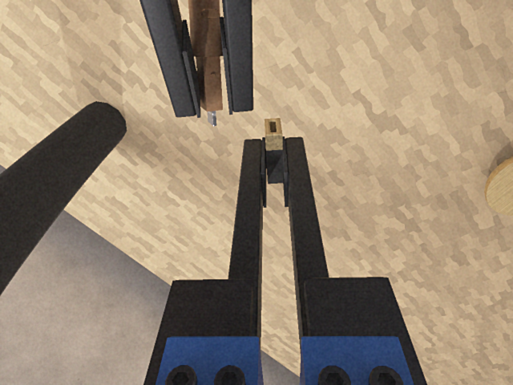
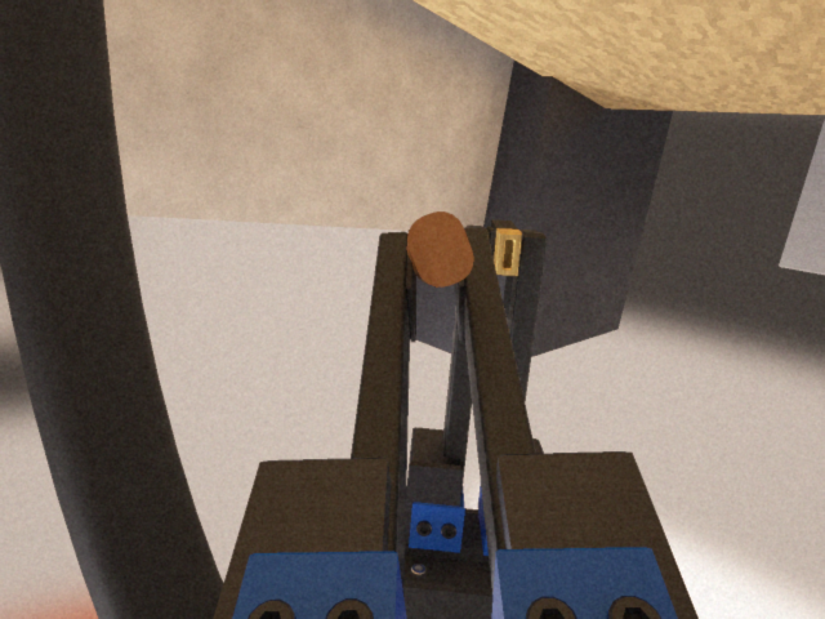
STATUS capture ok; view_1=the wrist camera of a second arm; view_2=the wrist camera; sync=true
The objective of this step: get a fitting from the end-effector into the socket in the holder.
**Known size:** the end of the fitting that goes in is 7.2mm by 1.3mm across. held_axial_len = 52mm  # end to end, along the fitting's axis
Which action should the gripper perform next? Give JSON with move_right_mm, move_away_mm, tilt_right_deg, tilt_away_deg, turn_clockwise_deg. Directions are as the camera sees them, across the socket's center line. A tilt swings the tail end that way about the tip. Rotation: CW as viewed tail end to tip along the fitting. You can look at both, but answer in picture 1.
{"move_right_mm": 22.8, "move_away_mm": 0.0, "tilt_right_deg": -4, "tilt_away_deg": -15, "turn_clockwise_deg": 23}
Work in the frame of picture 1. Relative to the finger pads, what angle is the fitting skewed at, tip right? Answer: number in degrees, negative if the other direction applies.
-3.2
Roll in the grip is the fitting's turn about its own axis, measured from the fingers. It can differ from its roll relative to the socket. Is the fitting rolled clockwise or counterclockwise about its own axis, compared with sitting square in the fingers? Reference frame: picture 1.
Counterclockwise
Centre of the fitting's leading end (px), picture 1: (212, 123)
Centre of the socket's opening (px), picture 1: (273, 125)
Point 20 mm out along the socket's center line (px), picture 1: (271, 74)
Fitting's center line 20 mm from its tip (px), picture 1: (208, 66)
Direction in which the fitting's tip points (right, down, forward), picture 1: [0.01, 0.89, 0.46]
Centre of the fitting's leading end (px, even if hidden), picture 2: (427, 258)
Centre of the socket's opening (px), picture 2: (508, 254)
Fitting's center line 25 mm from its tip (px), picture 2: (432, 255)
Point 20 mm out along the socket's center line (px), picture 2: (518, 272)
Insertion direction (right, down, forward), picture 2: [0.06, -0.31, 0.95]
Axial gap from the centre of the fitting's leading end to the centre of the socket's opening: 3.5 mm
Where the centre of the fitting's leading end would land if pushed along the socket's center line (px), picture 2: (428, 256)
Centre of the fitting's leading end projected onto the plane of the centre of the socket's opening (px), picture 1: (213, 131)
